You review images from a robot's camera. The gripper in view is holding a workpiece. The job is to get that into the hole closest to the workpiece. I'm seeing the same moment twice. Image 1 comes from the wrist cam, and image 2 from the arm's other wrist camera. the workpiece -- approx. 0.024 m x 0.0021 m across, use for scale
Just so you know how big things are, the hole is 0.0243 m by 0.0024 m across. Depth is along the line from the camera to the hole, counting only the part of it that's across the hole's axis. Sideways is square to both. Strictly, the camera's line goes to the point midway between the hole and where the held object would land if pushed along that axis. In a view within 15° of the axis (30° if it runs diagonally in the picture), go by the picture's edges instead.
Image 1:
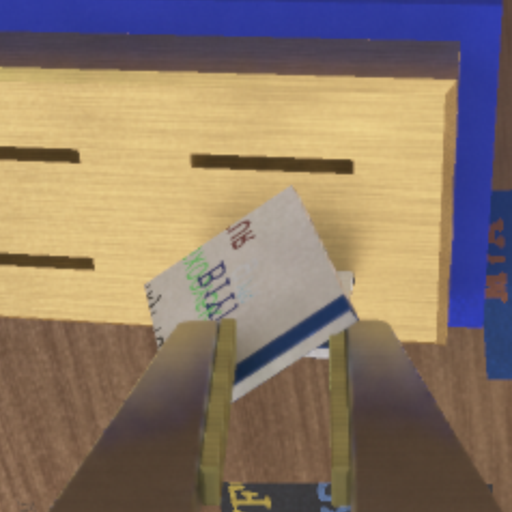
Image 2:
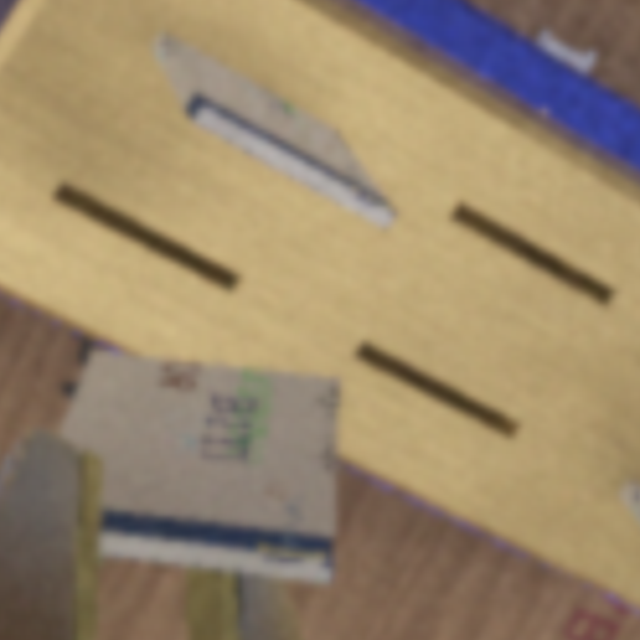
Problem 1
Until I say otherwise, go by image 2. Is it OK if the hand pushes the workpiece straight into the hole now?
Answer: No. Tilt the workpiece's tail end 15 degrees right and 14 degrees to the far side, pivoting on its leading end. Roll it 30 degrees clockwise, as seen from its tail end. Shift the workpiece 1 mm left and 3 mm to the near side. Then push it straight in.
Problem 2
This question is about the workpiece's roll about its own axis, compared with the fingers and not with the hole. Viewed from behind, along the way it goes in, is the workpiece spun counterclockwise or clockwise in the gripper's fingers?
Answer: counterclockwise
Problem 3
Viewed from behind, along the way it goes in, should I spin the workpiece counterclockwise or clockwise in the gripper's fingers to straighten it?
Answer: clockwise
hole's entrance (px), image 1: [271, 163]
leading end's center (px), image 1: [221, 240]
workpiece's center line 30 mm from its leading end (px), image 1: [263, 362]
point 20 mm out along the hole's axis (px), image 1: [248, 236]
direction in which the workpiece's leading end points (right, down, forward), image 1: [-0.17, -0.48, 0.86]
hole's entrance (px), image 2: [148, 238]
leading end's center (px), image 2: [215, 373]
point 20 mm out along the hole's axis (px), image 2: [187, 335]
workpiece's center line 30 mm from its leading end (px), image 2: [179, 538]
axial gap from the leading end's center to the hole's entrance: 23 mm
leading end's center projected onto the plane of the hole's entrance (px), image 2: [167, 258]
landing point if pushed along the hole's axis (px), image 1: [249, 156]
